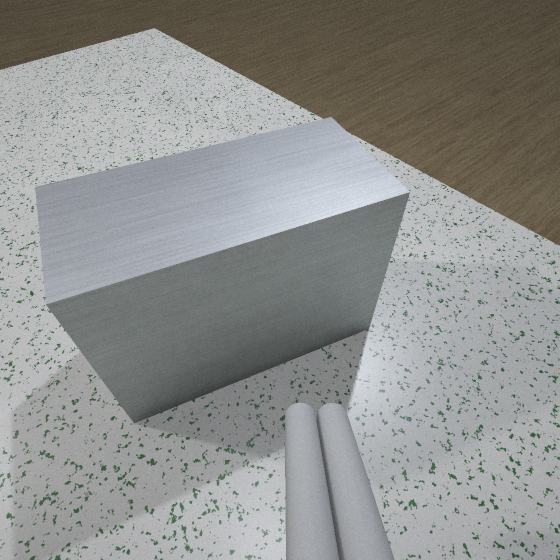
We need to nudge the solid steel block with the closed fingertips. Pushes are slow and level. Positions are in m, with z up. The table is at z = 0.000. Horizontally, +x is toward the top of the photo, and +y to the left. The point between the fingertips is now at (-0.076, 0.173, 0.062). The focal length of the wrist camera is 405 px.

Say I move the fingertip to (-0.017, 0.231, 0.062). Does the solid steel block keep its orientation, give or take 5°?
No
